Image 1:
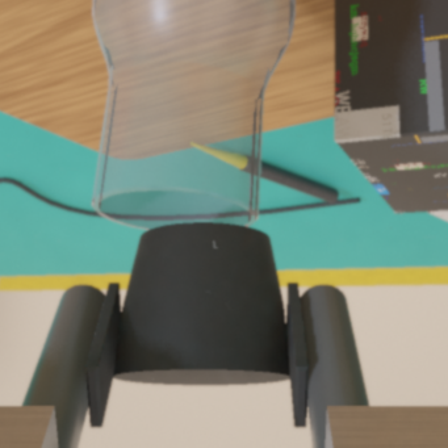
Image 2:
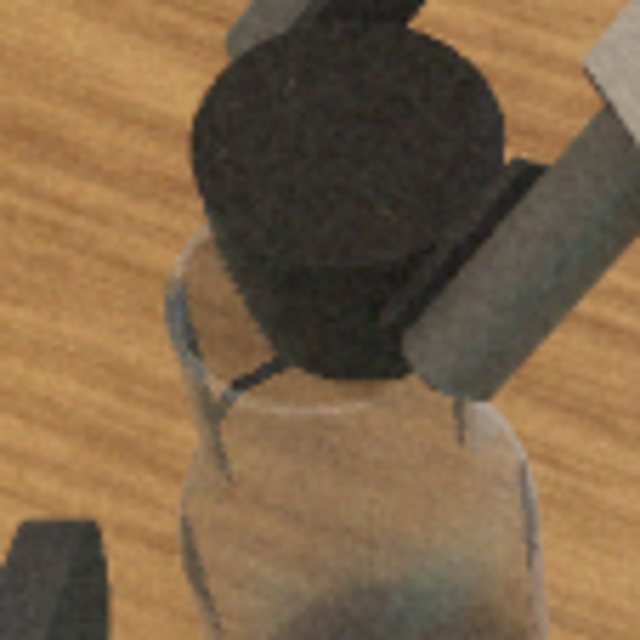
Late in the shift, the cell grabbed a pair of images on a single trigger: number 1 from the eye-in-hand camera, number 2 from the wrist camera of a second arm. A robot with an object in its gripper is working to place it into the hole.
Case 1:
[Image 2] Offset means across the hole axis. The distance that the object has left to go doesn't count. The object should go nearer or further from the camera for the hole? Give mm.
Further, 4.9 mm.

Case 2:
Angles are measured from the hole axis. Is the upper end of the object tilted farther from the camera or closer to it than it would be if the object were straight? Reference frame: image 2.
closer

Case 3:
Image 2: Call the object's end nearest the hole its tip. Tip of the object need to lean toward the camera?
Yes

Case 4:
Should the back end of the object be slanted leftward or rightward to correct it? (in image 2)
It should be slanted leftward.

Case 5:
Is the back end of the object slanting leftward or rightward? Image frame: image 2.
It slants rightward.
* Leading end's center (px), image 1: (205, 239)
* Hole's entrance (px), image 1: (175, 213)
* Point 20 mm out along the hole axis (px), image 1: (164, 326)
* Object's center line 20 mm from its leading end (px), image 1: (202, 359)
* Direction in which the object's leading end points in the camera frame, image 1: [0.00, -0.89, 0.46]
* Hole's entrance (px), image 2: (313, 291)
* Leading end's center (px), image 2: (364, 287)
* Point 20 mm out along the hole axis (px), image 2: (288, 161)
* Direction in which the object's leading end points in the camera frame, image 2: [0.00, 0.48, 0.88]
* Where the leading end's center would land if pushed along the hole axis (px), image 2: (370, 320)
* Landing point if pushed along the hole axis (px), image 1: (207, 210)

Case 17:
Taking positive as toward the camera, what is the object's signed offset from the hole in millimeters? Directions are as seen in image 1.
+4.0 mm
